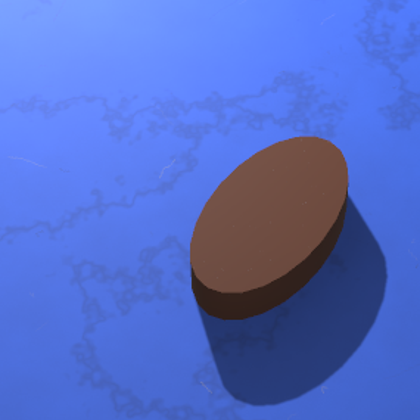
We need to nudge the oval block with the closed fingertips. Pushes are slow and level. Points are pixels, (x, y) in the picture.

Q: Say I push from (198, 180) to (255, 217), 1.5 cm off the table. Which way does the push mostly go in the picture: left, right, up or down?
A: right

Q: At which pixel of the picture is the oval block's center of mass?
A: (270, 225)

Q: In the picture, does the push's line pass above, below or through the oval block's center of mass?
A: Through it

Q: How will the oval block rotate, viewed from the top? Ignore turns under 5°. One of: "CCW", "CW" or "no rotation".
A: no rotation
